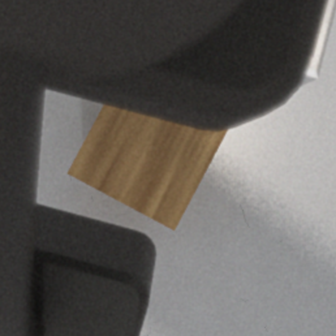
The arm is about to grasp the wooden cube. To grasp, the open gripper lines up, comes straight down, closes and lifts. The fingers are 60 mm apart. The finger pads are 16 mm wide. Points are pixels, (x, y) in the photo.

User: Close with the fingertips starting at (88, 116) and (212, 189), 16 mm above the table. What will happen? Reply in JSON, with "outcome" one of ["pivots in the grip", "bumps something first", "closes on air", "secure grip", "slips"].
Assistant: {"outcome": "secure grip"}
